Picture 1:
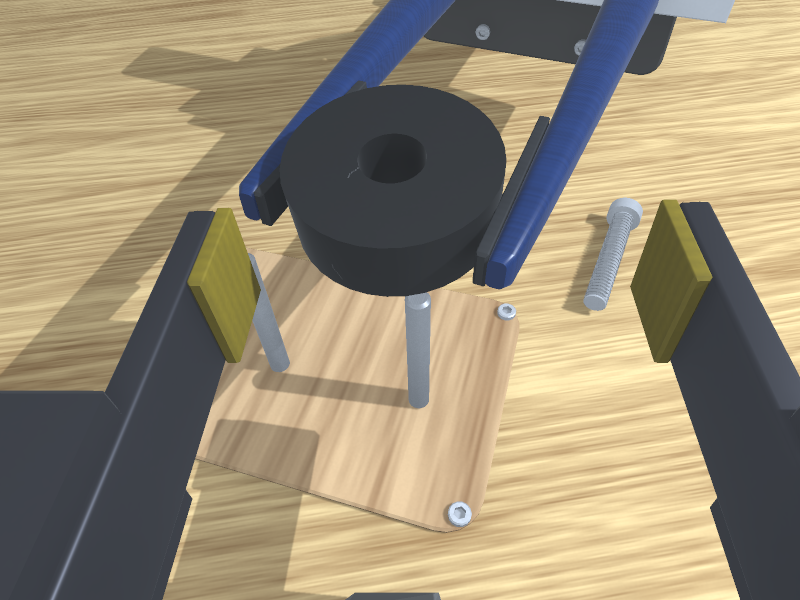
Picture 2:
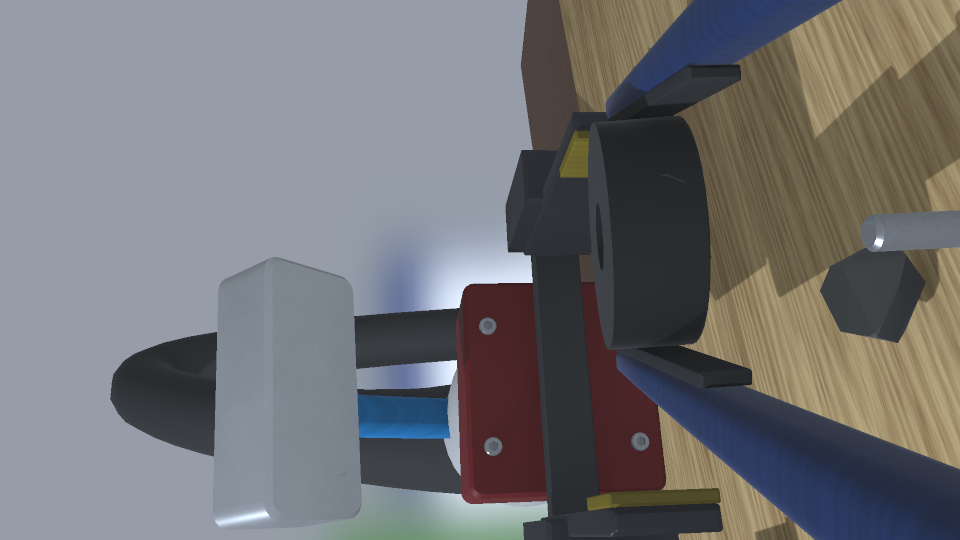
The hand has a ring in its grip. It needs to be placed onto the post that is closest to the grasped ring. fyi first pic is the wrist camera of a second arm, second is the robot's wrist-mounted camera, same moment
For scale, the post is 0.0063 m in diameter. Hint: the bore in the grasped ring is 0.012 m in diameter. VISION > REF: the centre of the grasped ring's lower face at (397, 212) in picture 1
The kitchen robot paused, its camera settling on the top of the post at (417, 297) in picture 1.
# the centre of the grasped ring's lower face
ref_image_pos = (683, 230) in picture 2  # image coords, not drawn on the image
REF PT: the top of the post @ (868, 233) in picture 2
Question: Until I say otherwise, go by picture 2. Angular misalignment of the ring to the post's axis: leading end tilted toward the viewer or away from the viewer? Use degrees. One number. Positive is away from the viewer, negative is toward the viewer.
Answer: -8
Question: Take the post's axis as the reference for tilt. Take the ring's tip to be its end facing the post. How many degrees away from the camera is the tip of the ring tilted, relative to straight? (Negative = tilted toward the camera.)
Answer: -8°
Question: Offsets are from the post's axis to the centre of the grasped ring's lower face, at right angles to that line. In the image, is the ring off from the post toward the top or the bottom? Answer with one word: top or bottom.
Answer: top
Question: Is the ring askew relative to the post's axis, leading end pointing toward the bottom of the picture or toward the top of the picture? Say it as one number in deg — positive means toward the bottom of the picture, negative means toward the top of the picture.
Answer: -1
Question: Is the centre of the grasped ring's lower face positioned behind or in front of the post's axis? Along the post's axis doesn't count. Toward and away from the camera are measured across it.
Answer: behind
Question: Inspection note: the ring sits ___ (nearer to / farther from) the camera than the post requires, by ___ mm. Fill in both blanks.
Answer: Farther from, 4.7 mm
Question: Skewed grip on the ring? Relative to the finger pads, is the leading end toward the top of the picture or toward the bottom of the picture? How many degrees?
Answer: 2° up
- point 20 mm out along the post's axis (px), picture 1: (417, 237)
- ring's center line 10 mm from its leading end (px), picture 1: (393, 175)
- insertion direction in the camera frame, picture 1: [0.02, 0.64, 0.77]
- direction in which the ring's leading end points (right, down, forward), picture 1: [0.05, 0.53, 0.85]
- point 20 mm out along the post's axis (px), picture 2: (753, 239)
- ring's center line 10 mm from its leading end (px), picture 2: (625, 234)
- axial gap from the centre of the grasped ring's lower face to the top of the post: 30.2 mm
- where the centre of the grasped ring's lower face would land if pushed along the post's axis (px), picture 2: (852, 222)
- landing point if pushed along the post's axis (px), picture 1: (402, 308)
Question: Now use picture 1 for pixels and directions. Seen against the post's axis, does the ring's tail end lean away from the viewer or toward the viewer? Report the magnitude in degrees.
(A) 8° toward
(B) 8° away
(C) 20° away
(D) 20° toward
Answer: A
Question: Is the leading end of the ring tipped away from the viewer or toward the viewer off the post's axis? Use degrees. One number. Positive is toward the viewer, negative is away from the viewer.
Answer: -8
